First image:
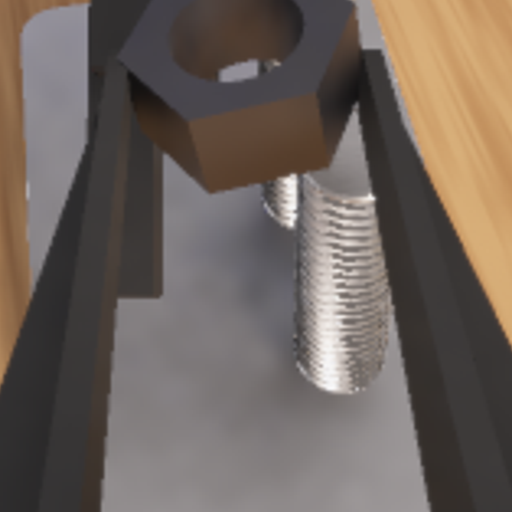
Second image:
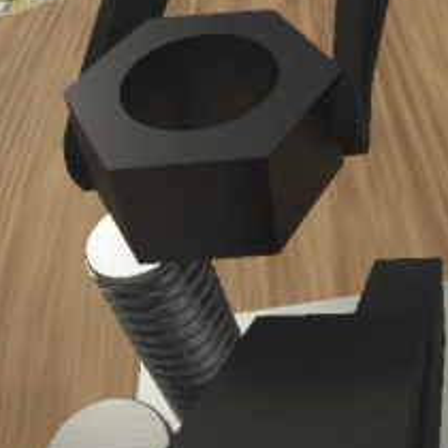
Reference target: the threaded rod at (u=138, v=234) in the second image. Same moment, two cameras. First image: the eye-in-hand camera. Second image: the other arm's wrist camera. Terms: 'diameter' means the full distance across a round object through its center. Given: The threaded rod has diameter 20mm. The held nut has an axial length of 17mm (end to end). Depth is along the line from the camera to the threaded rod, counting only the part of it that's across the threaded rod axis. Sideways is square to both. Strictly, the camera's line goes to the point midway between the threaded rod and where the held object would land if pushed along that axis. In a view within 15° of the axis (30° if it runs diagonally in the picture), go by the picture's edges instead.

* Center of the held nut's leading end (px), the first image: (253, 106)
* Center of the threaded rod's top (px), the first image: (354, 151)
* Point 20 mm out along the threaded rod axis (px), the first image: (360, 73)
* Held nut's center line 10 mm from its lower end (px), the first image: (242, 63)
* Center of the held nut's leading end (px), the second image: (214, 174)
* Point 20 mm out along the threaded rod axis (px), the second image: (94, 133)
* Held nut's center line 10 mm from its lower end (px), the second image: (205, 120)
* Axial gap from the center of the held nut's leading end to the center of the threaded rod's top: 11.3 mm
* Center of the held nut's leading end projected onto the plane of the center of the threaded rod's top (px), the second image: (233, 232)
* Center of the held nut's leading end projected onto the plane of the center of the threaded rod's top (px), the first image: (254, 149)
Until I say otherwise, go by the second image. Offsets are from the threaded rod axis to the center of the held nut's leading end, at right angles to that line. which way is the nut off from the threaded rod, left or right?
right
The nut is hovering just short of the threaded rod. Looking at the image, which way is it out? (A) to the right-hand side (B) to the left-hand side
A
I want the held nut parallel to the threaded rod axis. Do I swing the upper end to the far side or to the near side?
Far side
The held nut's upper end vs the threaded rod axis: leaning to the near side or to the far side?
Near side
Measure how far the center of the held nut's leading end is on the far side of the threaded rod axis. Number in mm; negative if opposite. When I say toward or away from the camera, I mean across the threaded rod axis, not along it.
-8.8
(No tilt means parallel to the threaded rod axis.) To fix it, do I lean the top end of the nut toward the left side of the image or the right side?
Left side
